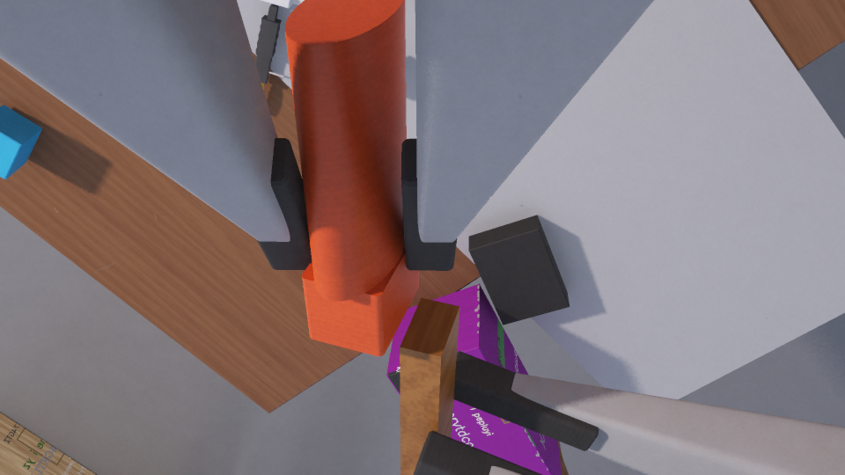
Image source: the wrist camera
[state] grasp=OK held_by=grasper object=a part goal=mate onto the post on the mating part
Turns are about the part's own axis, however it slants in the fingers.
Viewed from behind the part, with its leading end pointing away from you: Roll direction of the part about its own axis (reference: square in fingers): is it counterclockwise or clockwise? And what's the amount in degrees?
Clockwise, 19°
